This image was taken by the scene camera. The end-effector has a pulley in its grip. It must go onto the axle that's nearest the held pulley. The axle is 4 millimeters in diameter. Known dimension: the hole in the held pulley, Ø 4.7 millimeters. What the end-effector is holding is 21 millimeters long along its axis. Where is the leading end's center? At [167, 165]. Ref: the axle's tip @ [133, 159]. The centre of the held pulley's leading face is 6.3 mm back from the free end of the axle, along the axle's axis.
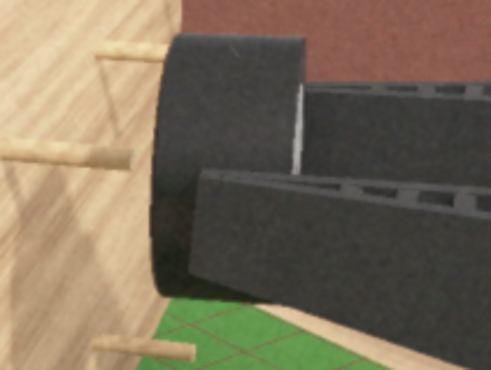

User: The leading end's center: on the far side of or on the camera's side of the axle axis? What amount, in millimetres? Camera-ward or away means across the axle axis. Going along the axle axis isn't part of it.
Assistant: Camera's side, 1.4 mm
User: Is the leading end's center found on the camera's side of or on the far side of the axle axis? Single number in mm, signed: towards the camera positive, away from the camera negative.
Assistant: 1.4
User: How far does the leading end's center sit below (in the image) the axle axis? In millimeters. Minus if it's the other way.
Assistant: 0.4
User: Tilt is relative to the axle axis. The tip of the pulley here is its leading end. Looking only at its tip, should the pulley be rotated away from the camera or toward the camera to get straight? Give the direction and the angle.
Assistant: Away from the camera, 3°
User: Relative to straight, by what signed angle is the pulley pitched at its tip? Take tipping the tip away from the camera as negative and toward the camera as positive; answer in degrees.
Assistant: +3°
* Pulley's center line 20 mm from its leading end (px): [288, 171]
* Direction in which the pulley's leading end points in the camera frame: [-0.97, -0.07, 0.25]
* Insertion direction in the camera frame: [-0.95, -0.10, 0.30]
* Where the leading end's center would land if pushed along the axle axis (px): [131, 162]
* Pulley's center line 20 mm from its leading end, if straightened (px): [287, 175]
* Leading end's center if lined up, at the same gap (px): [169, 162]
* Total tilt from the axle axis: 4°
